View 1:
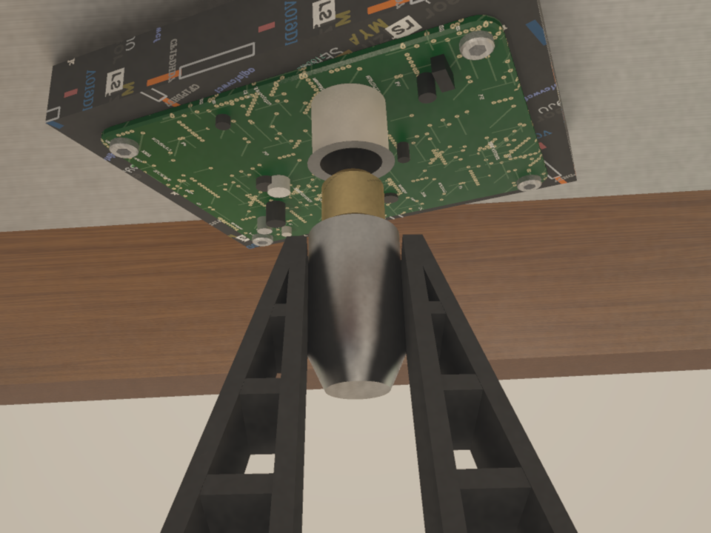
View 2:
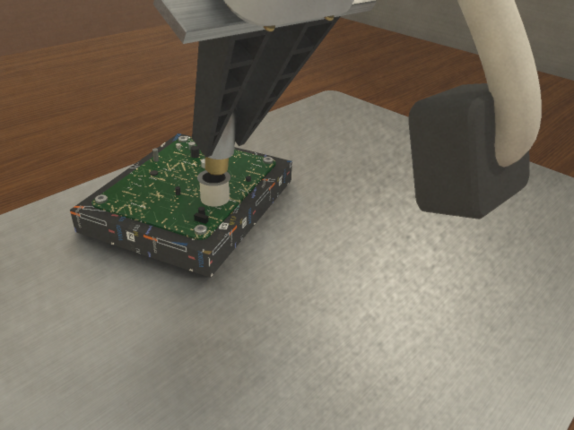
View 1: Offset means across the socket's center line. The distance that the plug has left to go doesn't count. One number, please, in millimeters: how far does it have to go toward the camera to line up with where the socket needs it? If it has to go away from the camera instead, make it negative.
-2 mm
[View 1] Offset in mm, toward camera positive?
2 mm
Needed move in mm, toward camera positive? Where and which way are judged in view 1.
-2 mm
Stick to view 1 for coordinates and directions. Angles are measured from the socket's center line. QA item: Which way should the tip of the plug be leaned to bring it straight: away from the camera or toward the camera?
The tip should be leaned 6.6° toward the camera.
